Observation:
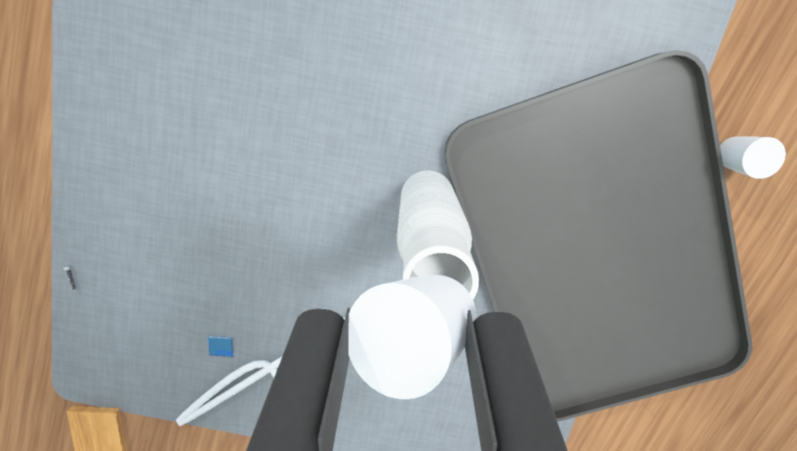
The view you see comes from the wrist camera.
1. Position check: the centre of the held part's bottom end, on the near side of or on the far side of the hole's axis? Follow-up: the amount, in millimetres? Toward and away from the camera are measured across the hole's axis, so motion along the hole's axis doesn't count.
12 mm to the near side

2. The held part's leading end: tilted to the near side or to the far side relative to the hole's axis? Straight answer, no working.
Far side

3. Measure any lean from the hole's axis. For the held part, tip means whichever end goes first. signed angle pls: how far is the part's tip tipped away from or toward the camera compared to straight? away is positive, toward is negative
+16.9°

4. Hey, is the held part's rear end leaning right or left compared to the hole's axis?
Left

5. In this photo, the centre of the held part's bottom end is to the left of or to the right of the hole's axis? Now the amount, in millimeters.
2 mm left
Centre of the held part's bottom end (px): [439, 313]
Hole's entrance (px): [440, 282]
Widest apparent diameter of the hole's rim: 64 px
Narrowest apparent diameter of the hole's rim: 59 px
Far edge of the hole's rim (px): [444, 311]
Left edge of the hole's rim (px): [409, 286]
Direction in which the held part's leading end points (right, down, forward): [0.41, -0.04, 0.91]
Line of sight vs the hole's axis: 23.4°
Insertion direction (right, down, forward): [0.03, -0.28, 0.96]
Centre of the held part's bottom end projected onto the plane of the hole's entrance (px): [431, 251]
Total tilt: 26.2°
